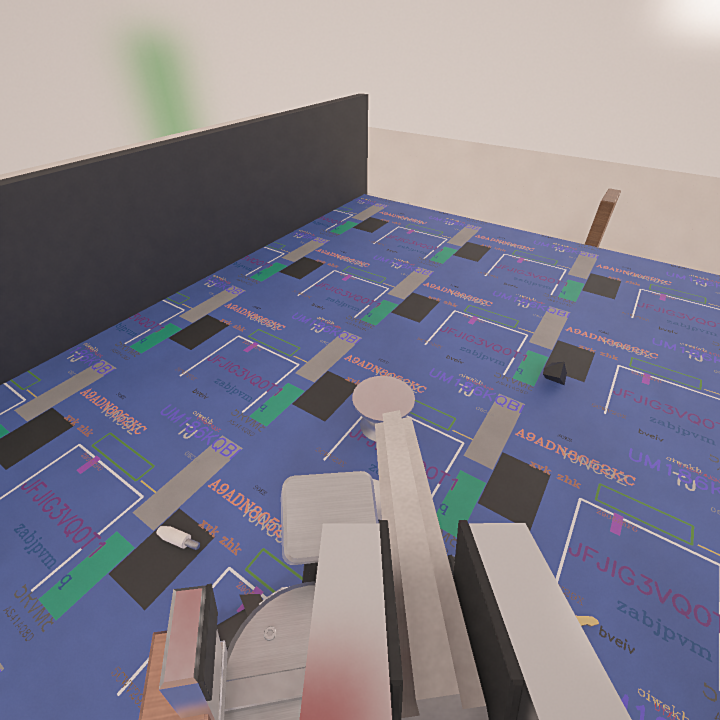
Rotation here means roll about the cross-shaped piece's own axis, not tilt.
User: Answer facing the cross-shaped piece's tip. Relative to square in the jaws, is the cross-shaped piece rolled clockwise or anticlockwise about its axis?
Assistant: clockwise

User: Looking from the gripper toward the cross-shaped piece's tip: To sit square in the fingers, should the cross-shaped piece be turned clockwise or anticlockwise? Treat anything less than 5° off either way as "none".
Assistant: clockwise
